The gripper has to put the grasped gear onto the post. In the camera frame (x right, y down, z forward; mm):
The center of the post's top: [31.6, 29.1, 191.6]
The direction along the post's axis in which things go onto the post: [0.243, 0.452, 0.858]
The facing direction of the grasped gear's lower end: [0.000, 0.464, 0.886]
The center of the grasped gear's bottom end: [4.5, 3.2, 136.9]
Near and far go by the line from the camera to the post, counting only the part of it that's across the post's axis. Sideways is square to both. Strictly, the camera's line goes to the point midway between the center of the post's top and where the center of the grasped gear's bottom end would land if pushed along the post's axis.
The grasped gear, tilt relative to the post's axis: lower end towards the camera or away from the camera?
Away
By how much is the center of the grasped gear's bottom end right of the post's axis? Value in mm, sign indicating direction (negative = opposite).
-11.8
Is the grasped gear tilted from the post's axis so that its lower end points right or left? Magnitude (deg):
13.4 degrees left
